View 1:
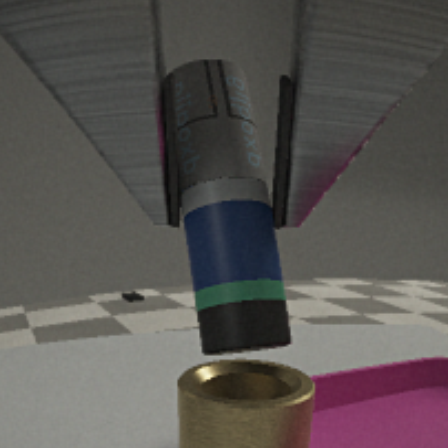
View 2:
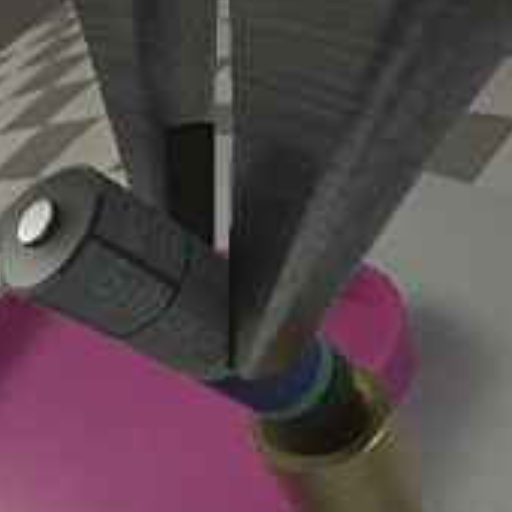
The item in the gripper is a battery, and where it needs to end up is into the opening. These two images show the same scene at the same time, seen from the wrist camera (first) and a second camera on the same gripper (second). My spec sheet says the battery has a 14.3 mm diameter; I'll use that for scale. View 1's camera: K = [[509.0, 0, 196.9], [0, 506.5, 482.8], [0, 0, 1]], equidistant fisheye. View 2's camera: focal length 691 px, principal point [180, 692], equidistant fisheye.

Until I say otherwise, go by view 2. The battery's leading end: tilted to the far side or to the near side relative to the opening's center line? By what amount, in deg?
13° to the far side

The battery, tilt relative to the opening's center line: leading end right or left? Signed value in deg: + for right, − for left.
17
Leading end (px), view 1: [247, 350]
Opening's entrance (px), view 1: [246, 379]
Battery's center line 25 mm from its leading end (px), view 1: [225, 202]
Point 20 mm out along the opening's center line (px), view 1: [249, 257]
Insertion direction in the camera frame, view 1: [0.01, 0.85, 0.53]
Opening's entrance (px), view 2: [317, 410]
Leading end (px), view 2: [309, 388]
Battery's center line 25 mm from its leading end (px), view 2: [207, 319]
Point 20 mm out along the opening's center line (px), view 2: [272, 317]
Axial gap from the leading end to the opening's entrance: 5.1 mm
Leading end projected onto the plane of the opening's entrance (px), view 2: [319, 409]
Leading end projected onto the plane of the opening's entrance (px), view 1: [246, 380]
